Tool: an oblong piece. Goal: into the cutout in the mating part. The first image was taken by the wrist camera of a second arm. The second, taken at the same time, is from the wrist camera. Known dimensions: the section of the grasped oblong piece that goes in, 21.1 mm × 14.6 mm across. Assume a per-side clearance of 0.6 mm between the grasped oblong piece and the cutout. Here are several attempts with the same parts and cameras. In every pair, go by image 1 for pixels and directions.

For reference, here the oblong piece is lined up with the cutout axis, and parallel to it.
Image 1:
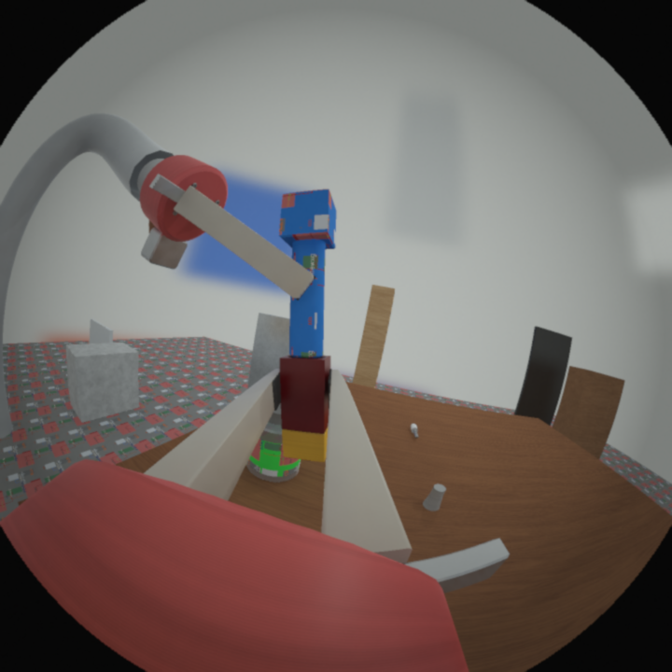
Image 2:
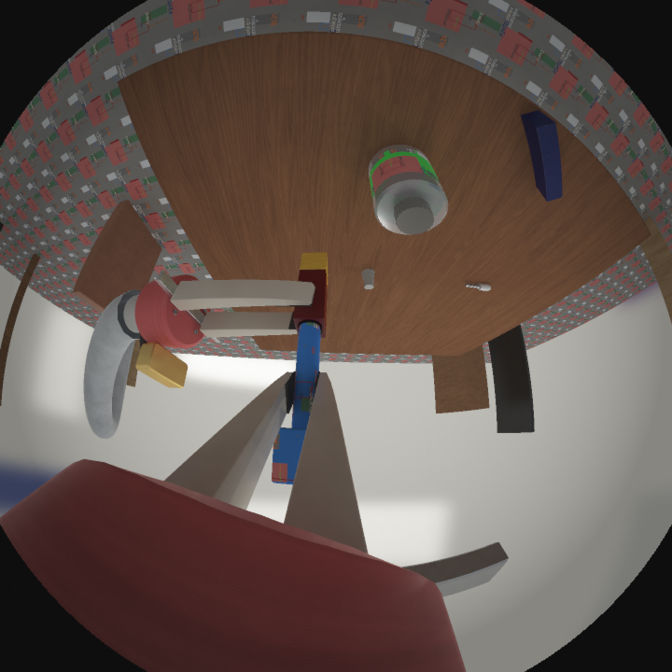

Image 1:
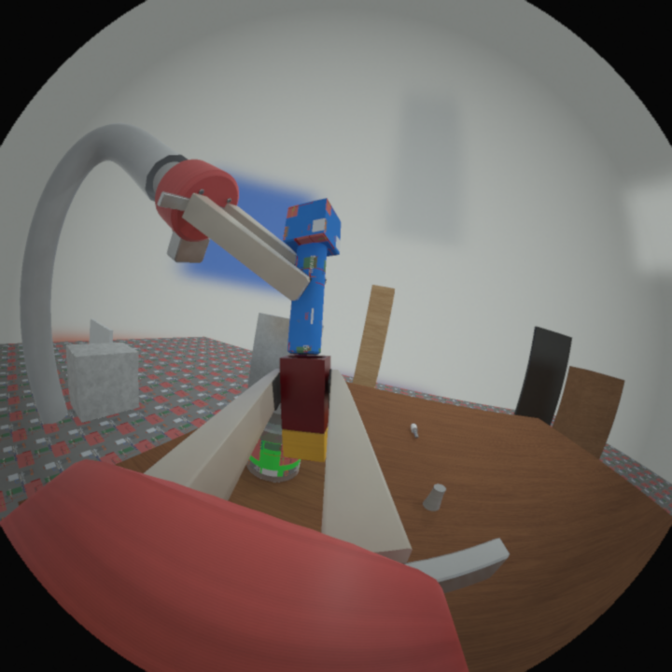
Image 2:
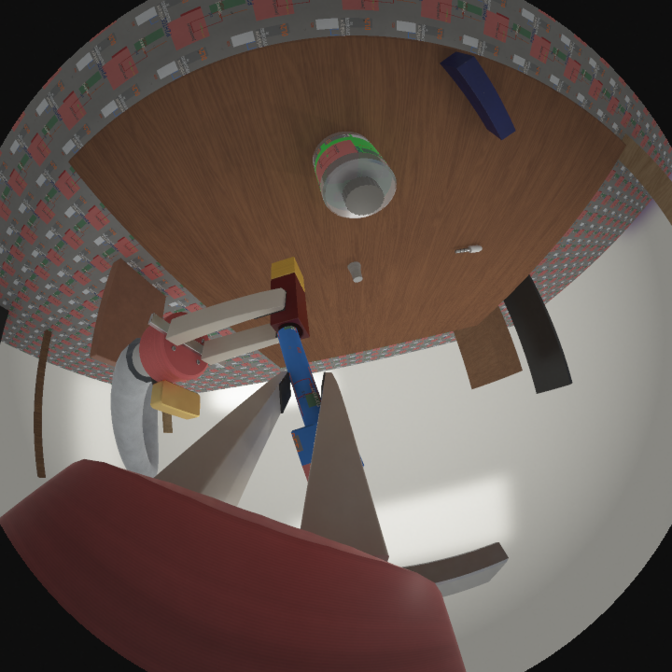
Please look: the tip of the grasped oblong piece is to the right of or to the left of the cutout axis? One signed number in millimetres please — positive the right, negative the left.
-2
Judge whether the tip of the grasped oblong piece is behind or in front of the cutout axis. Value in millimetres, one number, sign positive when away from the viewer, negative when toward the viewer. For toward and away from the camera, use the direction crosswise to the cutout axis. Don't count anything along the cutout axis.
-2

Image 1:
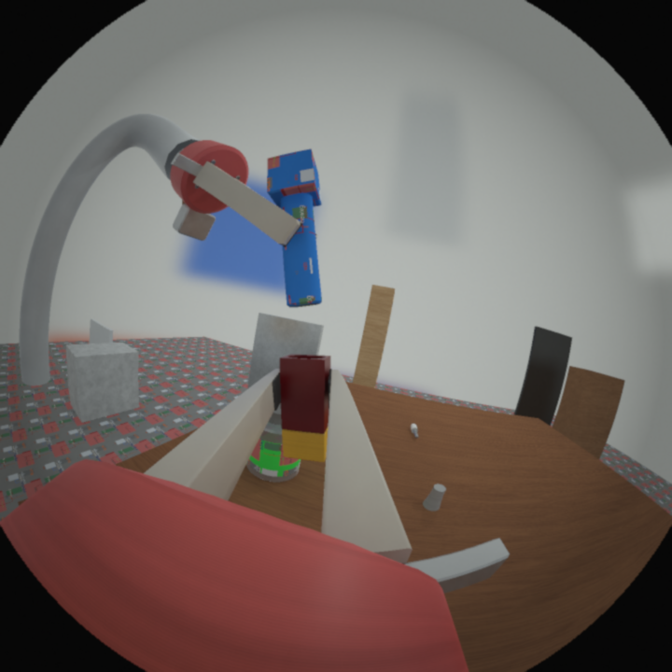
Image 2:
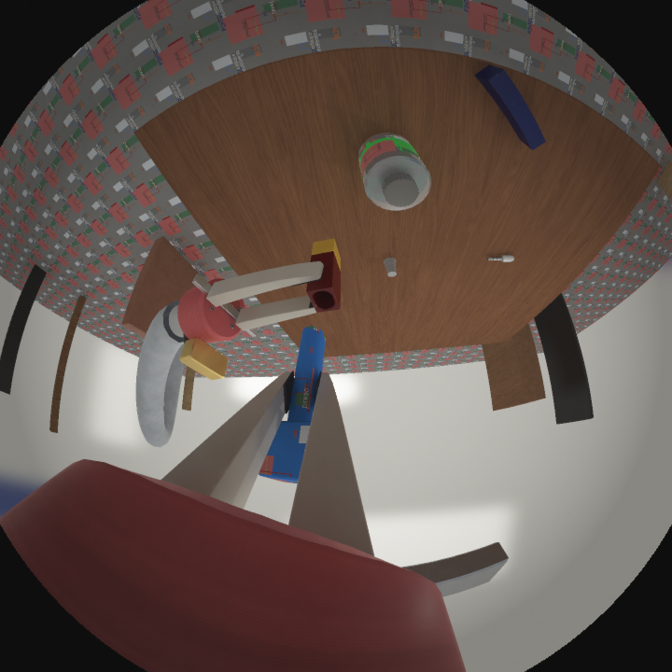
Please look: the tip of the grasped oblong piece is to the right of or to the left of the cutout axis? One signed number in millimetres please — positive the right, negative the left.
-1
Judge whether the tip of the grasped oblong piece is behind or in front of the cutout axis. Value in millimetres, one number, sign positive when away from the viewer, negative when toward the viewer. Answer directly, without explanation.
-6

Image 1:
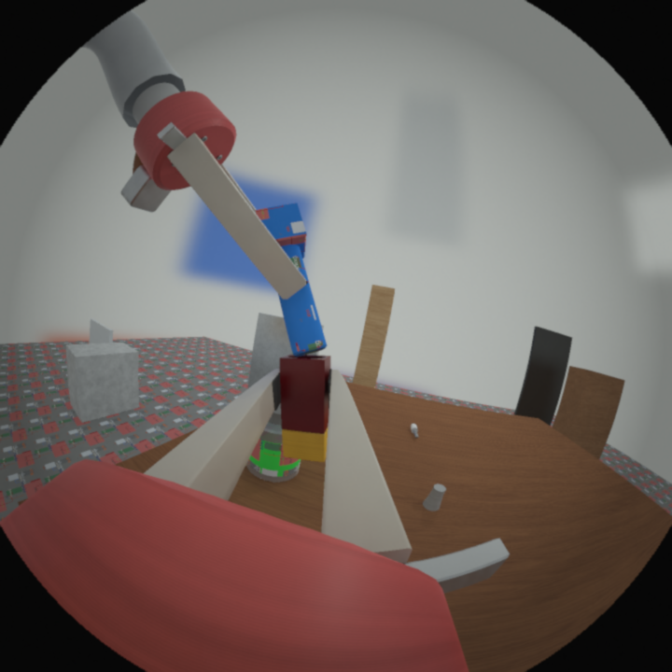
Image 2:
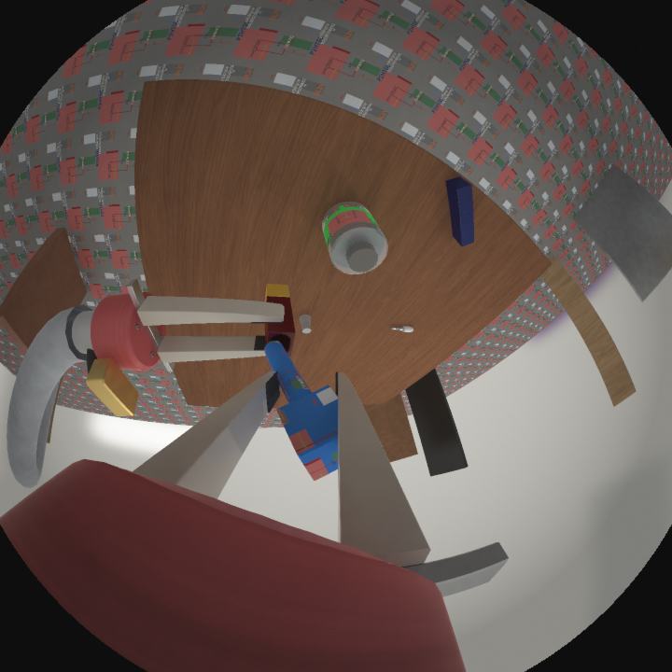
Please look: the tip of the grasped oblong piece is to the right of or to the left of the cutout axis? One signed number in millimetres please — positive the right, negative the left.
3
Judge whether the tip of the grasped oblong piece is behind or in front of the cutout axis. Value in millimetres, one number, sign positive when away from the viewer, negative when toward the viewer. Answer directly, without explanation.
-5
